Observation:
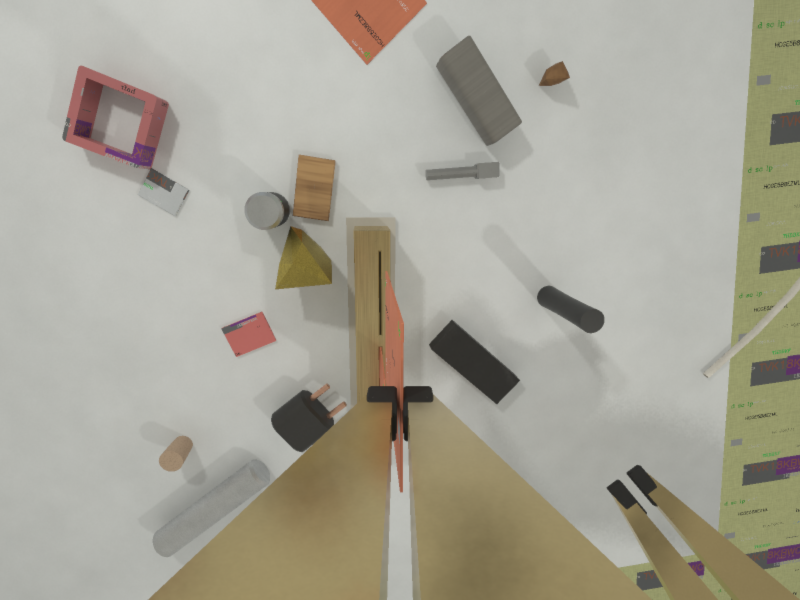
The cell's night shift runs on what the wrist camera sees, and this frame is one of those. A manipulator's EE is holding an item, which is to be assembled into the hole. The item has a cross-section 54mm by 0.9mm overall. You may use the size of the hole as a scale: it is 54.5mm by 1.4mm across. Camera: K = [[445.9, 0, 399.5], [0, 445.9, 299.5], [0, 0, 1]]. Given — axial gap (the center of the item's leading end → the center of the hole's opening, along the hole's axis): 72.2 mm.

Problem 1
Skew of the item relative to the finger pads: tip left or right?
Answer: Left
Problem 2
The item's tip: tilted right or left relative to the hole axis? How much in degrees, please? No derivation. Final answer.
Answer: 0°
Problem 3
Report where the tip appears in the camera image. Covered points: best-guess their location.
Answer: [386, 326]
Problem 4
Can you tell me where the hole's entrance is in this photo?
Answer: [380, 294]
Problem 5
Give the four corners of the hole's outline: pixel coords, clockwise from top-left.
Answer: [378, 252], [381, 252], [381, 333], [379, 333]
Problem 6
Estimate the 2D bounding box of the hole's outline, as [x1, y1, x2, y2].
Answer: [378, 252, 381, 333]
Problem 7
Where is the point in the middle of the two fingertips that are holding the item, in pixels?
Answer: [399, 397]
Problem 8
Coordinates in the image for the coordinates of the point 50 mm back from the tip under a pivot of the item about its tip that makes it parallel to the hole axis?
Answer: [393, 366]
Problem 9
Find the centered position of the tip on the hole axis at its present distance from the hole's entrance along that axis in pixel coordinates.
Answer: [386, 327]
